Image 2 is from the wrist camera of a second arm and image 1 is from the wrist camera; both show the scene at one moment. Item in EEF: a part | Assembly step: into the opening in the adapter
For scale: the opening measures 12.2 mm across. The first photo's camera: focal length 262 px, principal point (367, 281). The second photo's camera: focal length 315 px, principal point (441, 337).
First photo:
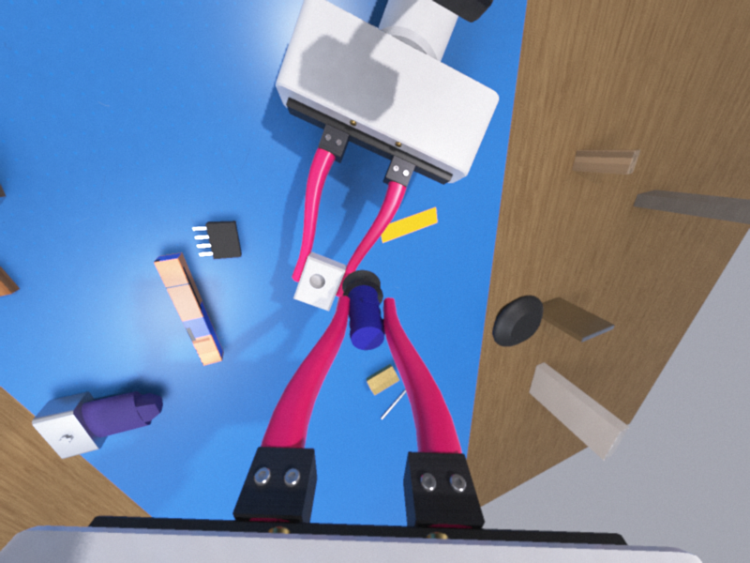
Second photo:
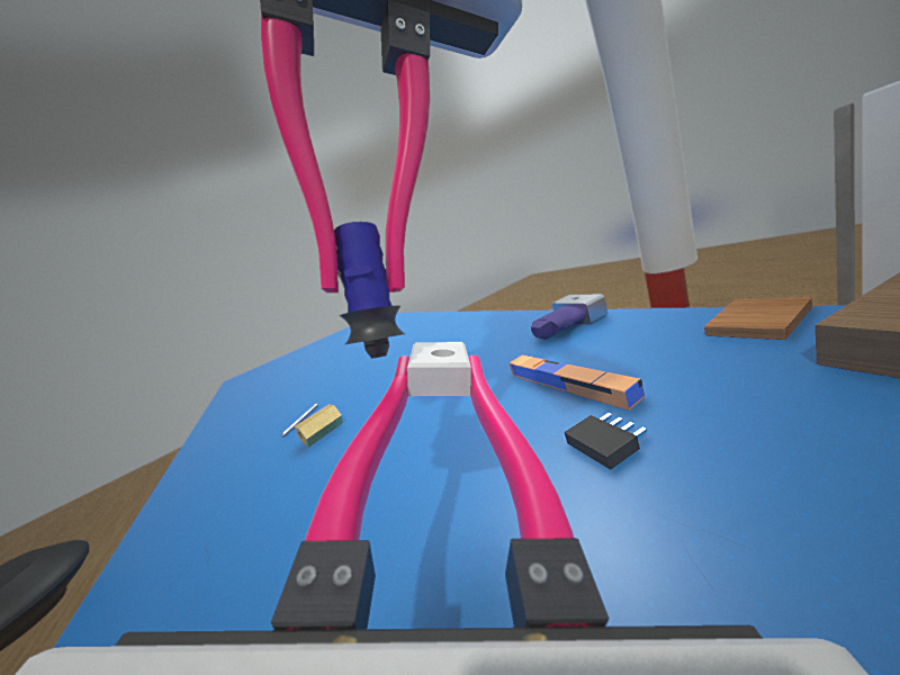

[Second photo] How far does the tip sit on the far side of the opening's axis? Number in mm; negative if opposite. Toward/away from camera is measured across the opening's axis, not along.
-11.6
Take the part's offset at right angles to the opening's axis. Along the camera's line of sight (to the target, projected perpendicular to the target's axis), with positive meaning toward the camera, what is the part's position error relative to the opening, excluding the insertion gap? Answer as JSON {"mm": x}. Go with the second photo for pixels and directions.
{"mm": 11.6}
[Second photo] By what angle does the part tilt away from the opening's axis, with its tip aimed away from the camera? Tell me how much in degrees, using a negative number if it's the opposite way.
-14.4
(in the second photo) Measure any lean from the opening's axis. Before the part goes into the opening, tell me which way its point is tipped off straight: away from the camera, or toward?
Toward
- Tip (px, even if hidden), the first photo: (360, 279)
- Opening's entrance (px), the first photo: (317, 281)
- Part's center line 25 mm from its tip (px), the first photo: (363, 301)
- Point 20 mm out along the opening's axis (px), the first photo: (312, 290)
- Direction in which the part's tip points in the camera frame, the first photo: [-0.09, -0.57, 0.82]
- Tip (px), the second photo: (379, 357)
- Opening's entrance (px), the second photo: (443, 353)
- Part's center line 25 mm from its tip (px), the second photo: (369, 302)
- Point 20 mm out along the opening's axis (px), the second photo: (442, 313)
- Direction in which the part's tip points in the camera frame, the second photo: [0.17, 0.98, 0.04]
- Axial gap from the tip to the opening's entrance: 3.0 mm
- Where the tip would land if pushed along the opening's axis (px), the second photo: (379, 363)
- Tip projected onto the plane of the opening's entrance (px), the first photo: (360, 278)
